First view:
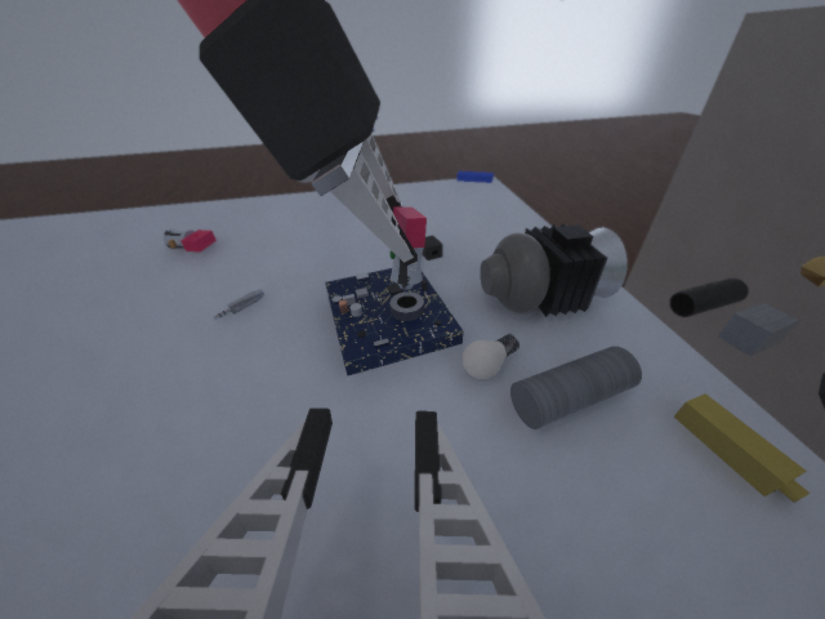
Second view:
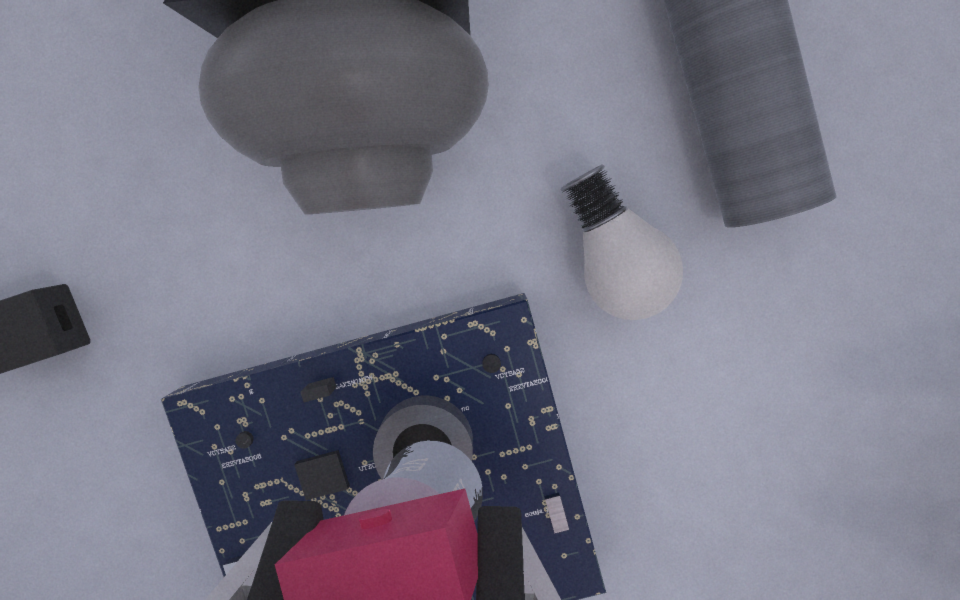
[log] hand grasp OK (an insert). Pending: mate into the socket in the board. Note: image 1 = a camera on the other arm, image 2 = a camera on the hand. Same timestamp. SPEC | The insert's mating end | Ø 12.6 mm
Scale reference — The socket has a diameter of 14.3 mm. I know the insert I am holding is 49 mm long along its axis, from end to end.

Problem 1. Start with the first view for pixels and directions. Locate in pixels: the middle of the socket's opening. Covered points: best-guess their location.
[406, 301]
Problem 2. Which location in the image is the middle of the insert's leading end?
[405, 287]
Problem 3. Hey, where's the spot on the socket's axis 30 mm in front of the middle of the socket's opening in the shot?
[404, 264]
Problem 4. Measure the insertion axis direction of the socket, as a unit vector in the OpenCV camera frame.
[0.04, 0.78, 0.63]
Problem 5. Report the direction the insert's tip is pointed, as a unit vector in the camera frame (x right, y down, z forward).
[-0.05, 0.86, 0.51]
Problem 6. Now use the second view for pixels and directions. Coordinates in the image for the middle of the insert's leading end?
[438, 481]
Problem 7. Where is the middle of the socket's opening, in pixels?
[422, 453]
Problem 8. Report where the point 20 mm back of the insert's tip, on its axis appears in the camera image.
[416, 514]
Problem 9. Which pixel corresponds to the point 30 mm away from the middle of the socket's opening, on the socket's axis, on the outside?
[409, 510]
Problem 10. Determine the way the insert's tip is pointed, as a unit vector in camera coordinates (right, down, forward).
[0.14, -0.04, 0.99]
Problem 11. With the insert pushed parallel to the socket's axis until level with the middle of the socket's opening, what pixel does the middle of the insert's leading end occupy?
[443, 453]
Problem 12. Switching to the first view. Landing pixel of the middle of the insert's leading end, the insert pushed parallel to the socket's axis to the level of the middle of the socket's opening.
[407, 306]
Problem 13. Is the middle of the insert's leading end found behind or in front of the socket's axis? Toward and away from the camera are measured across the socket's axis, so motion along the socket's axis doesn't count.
in front
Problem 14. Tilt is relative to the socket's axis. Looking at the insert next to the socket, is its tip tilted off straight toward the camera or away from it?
Its tip is tilted off toward the camera.
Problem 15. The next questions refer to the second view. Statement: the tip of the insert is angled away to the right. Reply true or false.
true
